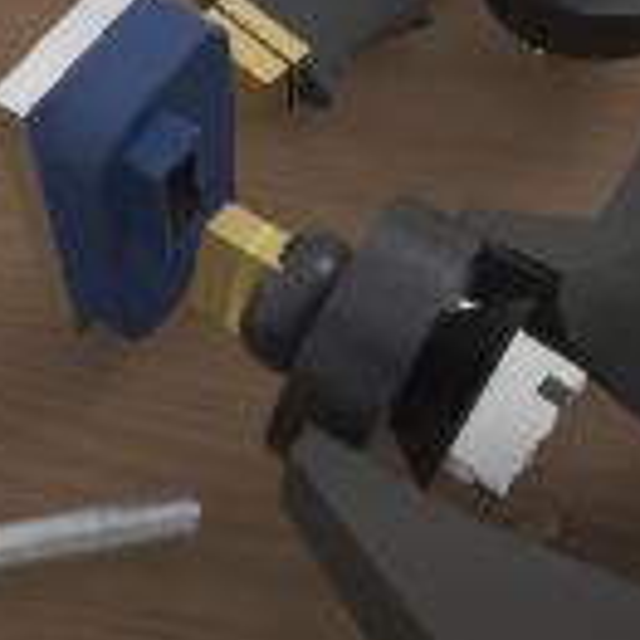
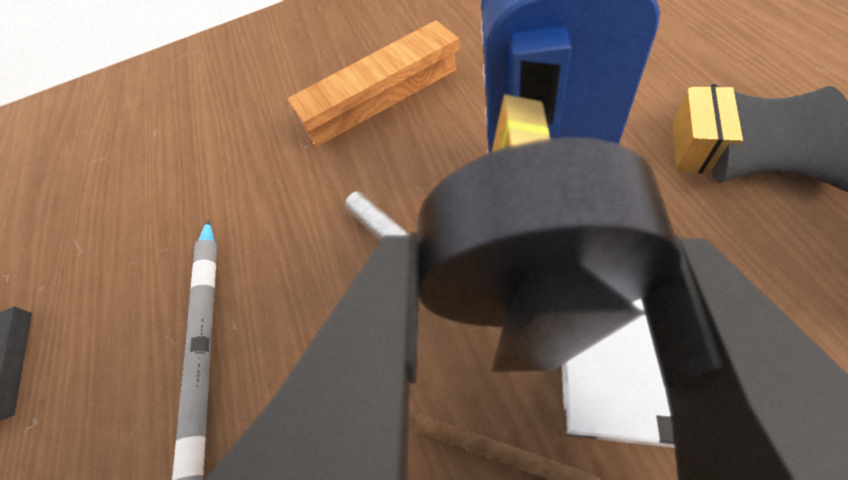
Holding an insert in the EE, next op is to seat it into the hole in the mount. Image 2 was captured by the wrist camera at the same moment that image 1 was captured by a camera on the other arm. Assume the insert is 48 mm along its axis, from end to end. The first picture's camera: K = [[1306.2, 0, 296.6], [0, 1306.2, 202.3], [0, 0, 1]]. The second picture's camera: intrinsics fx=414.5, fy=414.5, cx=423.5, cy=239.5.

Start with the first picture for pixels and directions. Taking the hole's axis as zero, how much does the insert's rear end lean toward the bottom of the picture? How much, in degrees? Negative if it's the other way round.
1
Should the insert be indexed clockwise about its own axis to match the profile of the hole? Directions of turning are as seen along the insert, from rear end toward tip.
No
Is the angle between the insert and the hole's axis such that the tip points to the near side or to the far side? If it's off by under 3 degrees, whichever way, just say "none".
Near side
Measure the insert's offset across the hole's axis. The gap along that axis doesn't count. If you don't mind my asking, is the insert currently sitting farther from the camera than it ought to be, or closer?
closer
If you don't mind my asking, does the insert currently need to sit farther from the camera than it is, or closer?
farther
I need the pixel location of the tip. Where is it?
(209, 249)
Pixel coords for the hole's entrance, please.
(183, 197)
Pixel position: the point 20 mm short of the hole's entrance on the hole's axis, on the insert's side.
(288, 255)
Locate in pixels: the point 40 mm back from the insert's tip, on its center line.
(432, 378)
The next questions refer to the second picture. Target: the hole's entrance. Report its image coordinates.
(537, 98)
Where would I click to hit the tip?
(514, 128)
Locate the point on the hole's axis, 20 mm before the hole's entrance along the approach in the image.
(549, 166)
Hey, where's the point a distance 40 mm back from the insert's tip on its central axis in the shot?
(541, 306)
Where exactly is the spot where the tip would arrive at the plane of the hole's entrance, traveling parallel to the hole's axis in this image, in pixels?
(510, 100)
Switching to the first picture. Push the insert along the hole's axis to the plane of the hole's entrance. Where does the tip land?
(161, 222)
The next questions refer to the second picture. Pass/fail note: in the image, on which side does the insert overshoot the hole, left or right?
Left
